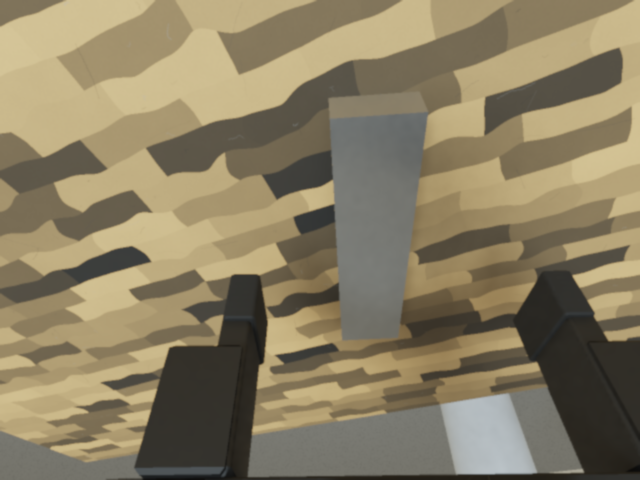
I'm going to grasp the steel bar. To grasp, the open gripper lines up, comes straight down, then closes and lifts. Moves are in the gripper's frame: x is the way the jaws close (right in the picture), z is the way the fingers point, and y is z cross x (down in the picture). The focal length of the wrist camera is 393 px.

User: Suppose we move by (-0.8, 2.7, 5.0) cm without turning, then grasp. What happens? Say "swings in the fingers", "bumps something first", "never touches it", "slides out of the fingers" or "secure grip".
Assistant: secure grip
